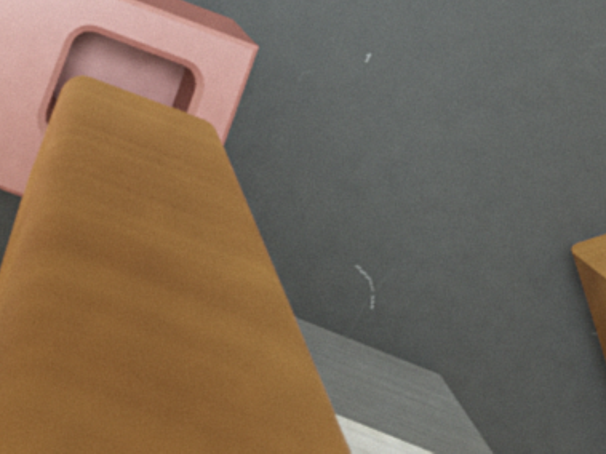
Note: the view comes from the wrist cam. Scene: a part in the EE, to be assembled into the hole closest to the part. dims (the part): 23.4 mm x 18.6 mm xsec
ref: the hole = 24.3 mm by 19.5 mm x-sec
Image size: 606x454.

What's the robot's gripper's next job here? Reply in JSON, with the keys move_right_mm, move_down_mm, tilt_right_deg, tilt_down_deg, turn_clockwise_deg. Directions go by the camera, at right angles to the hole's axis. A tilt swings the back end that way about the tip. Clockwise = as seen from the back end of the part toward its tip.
{"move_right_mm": -0.2, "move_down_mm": -0.1, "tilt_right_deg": 0, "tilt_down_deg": 0, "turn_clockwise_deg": 0}

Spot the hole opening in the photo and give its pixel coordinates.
[121, 101]

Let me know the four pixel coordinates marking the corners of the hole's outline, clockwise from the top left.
[77, 26], [202, 73], [165, 177], [38, 129]

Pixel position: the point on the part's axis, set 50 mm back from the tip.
[130, 401]

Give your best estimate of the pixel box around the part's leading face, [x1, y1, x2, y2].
[20, 68, 225, 256]

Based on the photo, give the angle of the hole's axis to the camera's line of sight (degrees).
15°

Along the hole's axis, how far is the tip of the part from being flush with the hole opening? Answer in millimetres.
Hard to tell from nearly end-on: probably 19 to 35 mm. A side view would settle it.

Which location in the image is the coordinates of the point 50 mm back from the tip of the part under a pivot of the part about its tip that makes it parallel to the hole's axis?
[130, 396]

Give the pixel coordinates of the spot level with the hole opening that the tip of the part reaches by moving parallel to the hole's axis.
[122, 101]
